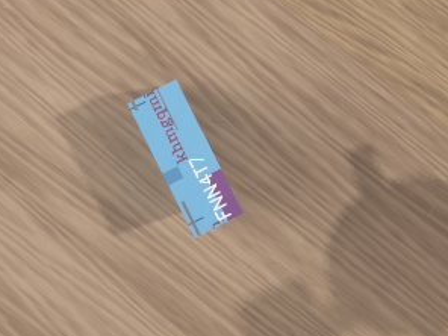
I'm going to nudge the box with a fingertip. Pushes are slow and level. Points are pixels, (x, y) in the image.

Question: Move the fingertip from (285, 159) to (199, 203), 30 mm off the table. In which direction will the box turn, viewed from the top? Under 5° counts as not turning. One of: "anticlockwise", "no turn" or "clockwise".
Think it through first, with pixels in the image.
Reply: In the image, it goes mostly left.
The center of mass is at (182, 152).
The push's line passes below the center of mass.
Pushing left, below the center of mass, turns it clockwise.
Answer: clockwise
